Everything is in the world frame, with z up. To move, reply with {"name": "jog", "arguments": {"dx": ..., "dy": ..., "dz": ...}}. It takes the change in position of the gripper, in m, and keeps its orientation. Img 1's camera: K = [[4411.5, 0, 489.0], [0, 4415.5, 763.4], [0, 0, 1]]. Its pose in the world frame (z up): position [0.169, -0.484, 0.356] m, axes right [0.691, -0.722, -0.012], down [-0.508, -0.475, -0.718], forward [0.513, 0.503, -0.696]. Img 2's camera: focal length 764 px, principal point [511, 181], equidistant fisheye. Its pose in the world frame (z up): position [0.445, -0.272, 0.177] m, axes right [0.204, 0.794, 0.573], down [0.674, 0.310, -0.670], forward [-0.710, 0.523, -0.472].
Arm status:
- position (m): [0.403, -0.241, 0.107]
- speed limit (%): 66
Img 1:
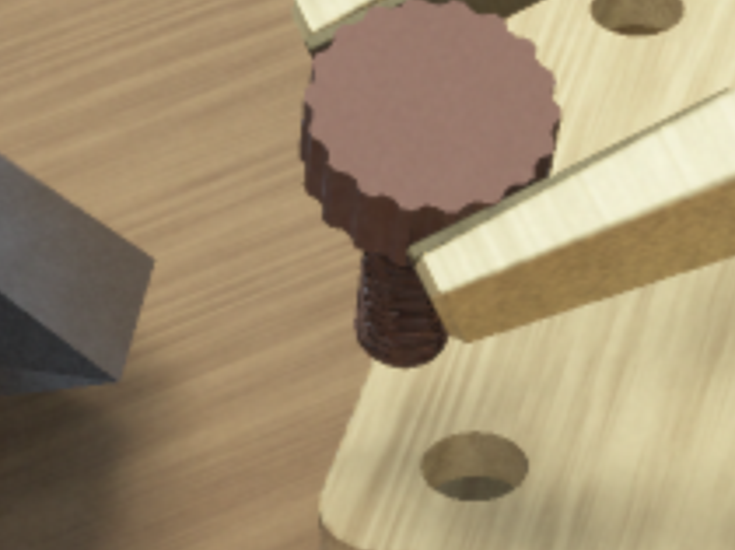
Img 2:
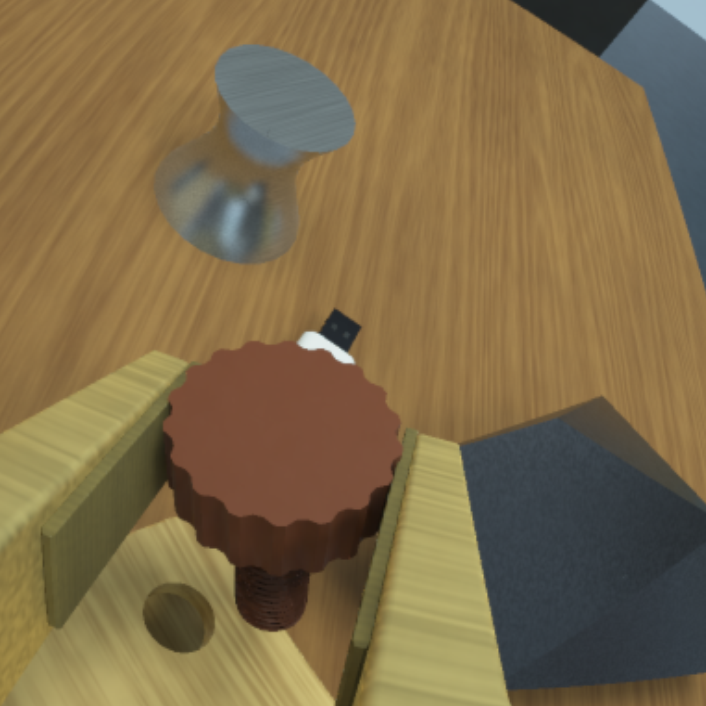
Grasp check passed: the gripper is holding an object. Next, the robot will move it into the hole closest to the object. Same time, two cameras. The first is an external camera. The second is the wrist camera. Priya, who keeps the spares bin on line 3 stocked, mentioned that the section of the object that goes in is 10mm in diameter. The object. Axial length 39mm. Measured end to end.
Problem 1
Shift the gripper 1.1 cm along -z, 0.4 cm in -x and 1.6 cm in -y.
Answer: {"name": "jog", "arguments": {"dx": -0.004, "dy": -0.016, "dz": -0.011}}
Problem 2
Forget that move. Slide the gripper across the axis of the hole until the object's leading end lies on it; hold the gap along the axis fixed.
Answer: {"name": "jog", "arguments": {"dx": 0.000, "dy": -0.010, "dz": 0.000}}
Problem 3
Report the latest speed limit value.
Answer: 66%
